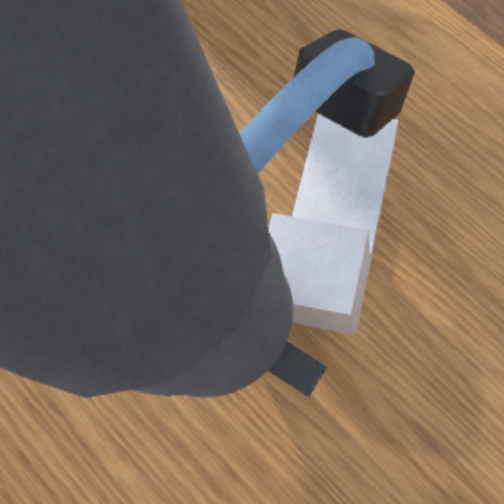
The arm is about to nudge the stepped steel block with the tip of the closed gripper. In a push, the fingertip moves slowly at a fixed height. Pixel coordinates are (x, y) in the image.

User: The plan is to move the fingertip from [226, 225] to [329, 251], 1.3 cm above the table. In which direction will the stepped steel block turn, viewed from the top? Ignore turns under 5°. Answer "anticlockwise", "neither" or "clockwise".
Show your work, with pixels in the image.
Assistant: In the image, it goes mostly right.
The center of mass is at [325, 246]. Projected to the push's height, it's at [327, 250].
The push's line passes through the center of mass.
Pushing right, through the center of mass, slides it with almost no turn.
Answer: neither
